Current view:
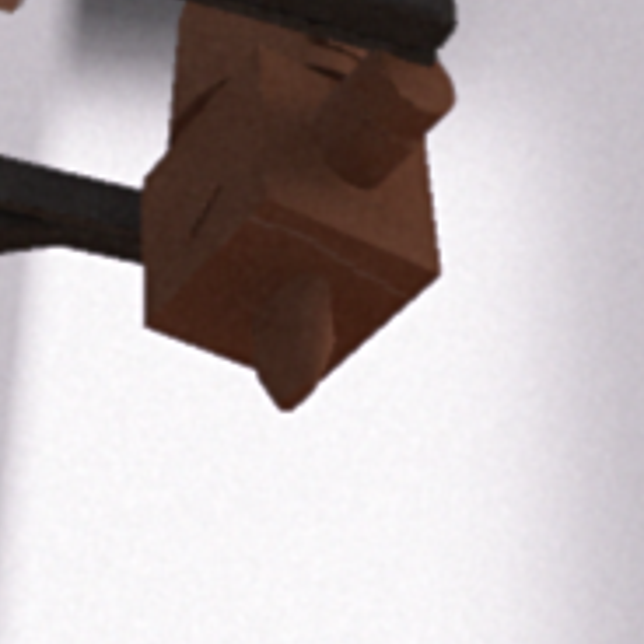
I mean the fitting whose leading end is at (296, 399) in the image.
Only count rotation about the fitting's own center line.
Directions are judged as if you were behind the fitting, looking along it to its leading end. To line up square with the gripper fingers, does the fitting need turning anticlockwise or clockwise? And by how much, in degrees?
clockwise, 11 degrees
